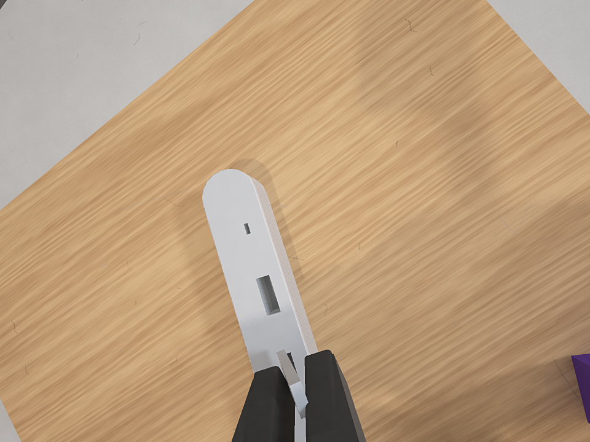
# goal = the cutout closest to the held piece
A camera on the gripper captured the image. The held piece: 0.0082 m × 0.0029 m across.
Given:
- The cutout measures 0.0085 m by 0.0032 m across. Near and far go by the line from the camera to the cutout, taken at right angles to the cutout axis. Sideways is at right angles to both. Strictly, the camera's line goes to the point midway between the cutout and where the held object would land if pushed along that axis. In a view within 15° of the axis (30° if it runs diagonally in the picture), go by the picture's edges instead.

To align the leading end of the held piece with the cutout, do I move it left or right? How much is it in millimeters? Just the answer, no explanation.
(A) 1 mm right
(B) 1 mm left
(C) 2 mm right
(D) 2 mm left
C
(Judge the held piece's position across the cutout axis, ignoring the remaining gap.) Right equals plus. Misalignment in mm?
-2 mm
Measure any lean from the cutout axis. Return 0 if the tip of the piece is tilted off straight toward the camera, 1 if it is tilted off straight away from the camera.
1
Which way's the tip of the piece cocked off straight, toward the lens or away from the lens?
Away
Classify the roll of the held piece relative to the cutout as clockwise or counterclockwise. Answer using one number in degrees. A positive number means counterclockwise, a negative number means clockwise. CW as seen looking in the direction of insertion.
2
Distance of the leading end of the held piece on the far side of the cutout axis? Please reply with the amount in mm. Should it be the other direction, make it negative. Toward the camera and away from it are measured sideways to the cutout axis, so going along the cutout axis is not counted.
-3
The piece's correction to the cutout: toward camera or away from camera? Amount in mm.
Away from camera, 3 mm.
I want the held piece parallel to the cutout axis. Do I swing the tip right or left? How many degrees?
13 deg right
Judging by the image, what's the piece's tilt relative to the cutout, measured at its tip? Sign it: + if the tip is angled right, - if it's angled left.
-13°
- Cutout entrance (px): [290, 364]
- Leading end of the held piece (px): [284, 362]
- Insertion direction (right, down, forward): [0.17, 0.05, 0.98]
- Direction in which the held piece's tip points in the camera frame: [-0.15, 0.16, 0.98]
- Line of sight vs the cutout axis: 24 deg
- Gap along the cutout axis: 7 mm
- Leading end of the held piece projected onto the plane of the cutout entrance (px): [288, 354]
